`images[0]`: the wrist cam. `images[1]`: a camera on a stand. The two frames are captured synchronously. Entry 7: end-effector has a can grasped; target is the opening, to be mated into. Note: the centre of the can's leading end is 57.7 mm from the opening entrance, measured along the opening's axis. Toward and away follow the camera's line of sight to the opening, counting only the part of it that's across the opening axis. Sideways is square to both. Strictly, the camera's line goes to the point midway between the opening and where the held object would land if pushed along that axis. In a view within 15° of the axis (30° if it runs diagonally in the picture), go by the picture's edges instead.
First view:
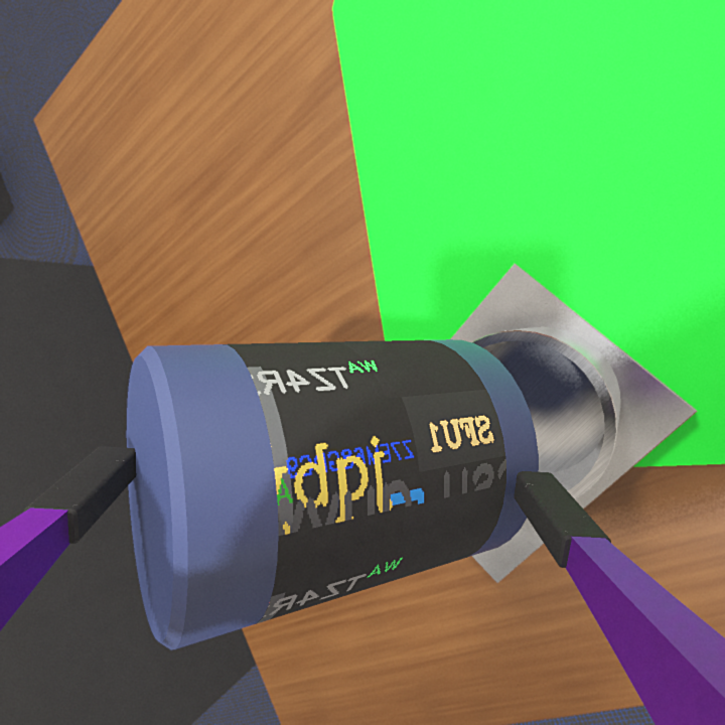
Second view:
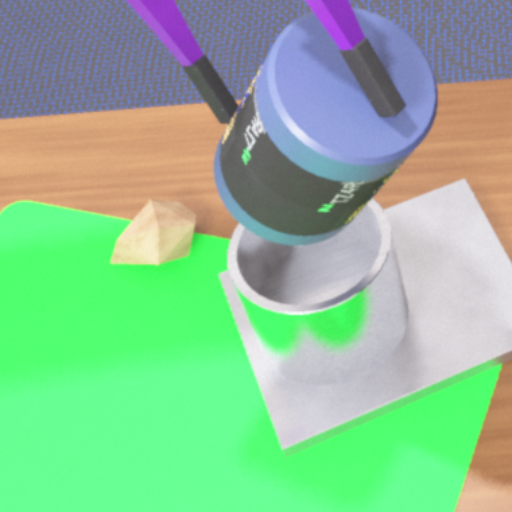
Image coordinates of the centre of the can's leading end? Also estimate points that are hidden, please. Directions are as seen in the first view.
[459, 442]
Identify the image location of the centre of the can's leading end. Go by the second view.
[290, 174]
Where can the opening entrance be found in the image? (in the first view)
[515, 421]
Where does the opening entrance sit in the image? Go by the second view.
[309, 244]
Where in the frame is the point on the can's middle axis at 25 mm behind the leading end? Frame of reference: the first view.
[392, 453]
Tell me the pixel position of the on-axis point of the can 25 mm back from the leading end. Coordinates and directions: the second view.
[307, 151]
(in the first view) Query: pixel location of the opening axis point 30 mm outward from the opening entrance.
[498, 437]
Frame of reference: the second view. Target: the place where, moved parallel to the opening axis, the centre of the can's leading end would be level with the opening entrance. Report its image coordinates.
[315, 254]
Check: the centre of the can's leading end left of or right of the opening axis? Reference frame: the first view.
left
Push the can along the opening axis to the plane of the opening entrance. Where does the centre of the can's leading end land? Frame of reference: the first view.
[501, 411]
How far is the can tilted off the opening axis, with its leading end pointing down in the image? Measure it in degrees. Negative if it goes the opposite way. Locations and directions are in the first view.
0
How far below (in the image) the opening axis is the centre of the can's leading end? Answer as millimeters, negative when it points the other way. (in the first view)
-3.8
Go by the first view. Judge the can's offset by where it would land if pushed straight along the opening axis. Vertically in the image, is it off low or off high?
High
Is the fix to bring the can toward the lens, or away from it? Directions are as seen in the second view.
Away from the lens, 6.7 mm.
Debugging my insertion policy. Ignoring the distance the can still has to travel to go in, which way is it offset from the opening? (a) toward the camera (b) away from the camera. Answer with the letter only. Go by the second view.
a
